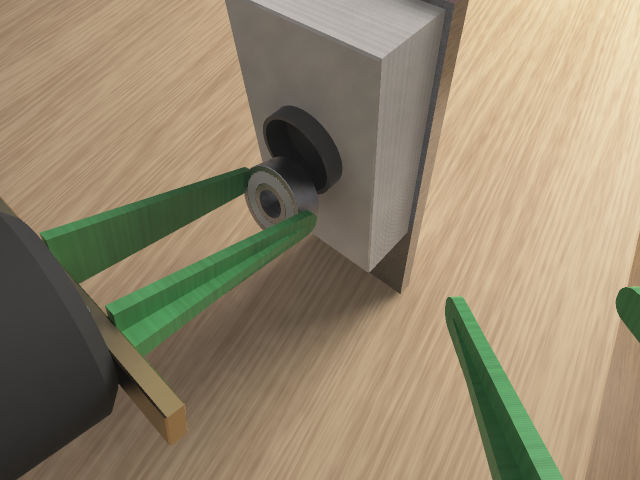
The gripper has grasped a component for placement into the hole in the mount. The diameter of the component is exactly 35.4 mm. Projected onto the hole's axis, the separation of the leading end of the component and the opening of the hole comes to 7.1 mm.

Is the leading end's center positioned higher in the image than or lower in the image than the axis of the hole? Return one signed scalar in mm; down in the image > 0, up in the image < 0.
11.0

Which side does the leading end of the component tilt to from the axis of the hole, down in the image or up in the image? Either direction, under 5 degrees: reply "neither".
down

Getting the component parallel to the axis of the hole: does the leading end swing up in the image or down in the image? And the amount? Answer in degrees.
11 degrees up

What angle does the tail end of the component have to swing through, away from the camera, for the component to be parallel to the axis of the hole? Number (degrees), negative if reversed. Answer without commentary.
14

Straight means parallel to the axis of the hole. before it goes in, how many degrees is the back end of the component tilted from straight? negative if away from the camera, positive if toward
+14°

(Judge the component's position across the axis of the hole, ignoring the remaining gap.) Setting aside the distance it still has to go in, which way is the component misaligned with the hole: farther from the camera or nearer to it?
Farther

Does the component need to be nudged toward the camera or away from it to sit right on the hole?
Toward it
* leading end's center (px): (289, 194)
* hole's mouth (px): (295, 156)
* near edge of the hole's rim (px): (311, 142)
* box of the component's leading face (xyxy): [263, 156, 318, 229]
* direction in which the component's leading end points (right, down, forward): [0.66, -0.42, 0.62]
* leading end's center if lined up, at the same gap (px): (283, 166)
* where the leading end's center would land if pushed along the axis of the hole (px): (300, 184)
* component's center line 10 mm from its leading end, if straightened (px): (274, 207)
